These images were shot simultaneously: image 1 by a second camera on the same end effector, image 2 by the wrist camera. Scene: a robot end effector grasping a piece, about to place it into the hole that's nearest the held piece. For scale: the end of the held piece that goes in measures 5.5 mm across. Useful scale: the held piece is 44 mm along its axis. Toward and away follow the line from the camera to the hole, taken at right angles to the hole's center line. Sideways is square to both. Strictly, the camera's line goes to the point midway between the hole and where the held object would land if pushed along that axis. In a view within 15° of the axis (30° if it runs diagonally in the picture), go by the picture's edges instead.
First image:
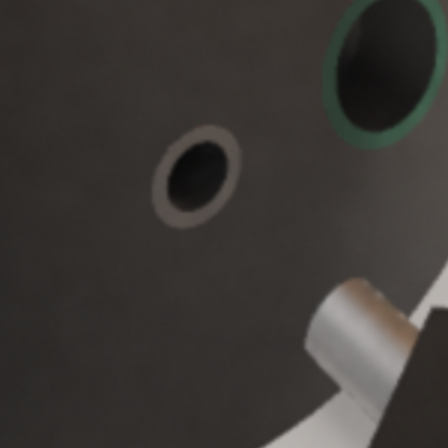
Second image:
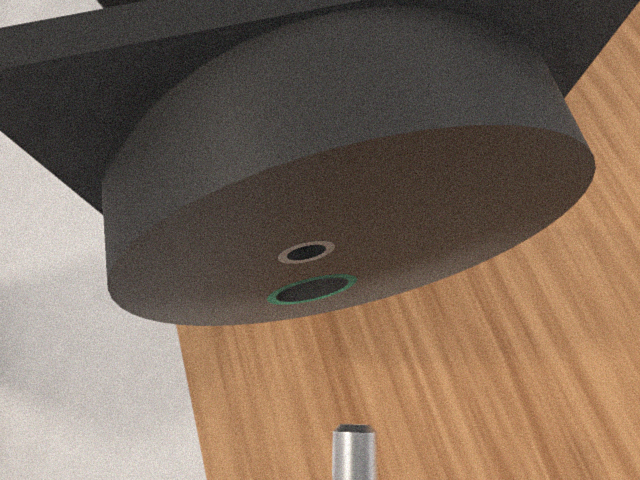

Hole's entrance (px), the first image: (198, 176)
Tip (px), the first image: (331, 309)
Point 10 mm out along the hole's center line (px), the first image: (260, 213)
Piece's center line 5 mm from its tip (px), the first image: (380, 357)
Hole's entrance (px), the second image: (306, 252)
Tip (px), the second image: (354, 424)
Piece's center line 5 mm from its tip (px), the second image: (355, 469)
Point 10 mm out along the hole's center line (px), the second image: (321, 316)
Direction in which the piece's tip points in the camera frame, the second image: [0.02, -0.93, 0.36]
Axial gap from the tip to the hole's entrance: 24.8 mm
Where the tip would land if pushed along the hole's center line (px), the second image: (311, 241)
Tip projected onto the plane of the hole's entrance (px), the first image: (154, 191)
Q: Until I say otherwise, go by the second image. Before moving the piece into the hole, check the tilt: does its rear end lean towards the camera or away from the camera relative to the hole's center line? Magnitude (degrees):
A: Towards, 1°
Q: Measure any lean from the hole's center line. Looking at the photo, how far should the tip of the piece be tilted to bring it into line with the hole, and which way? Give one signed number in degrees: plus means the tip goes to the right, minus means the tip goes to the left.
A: -14°
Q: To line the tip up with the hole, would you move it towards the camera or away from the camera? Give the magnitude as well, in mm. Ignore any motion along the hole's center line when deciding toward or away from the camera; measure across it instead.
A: Away, 4.1 mm
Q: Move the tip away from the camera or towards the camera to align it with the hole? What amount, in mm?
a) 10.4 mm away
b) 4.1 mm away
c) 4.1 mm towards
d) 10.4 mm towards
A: b
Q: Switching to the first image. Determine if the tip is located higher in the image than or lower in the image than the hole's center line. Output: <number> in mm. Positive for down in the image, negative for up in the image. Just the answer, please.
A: 2.8
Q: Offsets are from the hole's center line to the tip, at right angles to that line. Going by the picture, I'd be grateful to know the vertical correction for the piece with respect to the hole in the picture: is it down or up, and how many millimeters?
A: Up, 2.8 mm
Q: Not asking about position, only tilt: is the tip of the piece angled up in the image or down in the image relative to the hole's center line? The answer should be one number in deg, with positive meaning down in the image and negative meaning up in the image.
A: -9
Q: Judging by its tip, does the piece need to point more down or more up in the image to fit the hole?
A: down
